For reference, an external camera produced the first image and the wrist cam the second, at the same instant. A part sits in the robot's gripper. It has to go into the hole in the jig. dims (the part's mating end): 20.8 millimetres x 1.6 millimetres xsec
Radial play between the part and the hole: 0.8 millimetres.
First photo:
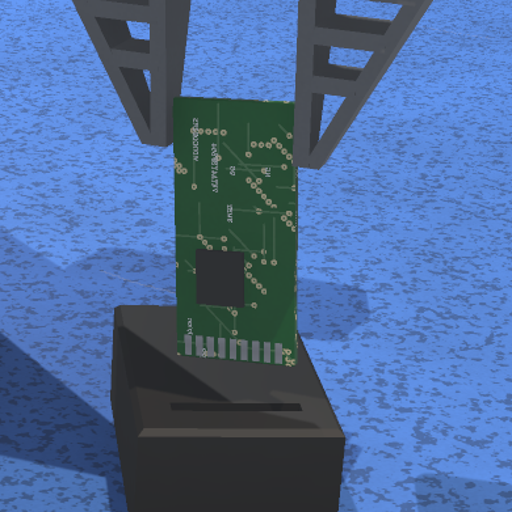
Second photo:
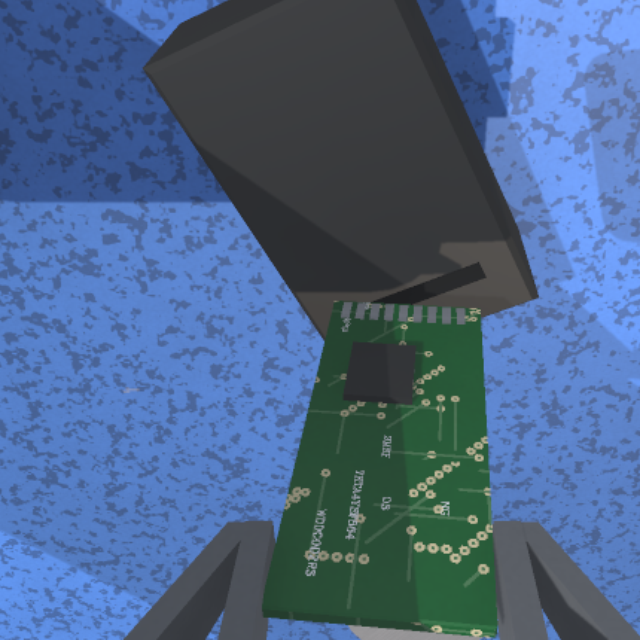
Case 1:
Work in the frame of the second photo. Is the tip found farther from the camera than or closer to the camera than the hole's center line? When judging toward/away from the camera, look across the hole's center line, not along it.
Closer
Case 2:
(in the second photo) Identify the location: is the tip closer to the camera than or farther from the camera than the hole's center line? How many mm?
Closer, 3.3 mm
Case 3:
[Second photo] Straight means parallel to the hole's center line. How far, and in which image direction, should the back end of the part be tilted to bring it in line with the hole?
5° to the right
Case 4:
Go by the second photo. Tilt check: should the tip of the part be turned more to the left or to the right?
left
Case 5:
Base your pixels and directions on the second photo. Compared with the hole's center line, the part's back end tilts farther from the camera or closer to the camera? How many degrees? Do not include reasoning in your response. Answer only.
Closer, 2 deg
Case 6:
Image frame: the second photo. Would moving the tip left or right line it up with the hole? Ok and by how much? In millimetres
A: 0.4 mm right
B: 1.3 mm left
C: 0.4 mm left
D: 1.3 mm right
D
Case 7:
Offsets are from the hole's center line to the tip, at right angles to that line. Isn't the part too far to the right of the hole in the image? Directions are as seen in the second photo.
No
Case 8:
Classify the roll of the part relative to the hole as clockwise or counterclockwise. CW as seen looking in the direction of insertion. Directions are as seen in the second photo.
Clockwise
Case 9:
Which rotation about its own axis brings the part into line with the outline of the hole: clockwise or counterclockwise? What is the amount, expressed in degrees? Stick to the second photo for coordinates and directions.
Counterclockwise, 25 deg
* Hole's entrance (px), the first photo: [236, 407]
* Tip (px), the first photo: [236, 359]
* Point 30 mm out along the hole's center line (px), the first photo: [248, 240]
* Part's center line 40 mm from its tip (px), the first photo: [235, 128]
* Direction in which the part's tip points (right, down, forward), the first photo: [0.01, 0.95, 0.31]
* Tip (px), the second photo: [407, 308]
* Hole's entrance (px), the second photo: [414, 294]
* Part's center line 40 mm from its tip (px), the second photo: [382, 572]
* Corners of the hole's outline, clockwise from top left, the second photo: [345, 311], [479, 261], [486, 277], [354, 325]
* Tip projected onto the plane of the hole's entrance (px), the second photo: [405, 277]
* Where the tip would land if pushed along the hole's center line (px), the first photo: [233, 398]
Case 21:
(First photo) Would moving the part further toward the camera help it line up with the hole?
Yes
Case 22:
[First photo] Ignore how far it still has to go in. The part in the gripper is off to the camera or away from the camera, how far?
Away from the camera, 3.5 mm.
